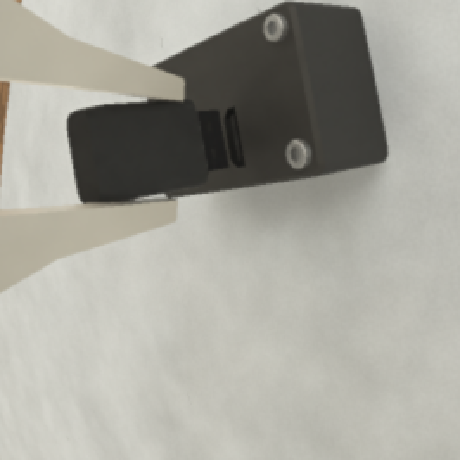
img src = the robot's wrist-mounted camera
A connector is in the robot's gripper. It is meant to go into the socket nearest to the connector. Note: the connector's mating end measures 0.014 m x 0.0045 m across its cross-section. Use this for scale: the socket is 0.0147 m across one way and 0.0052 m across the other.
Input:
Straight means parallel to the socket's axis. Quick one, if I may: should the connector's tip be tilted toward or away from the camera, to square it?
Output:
Toward
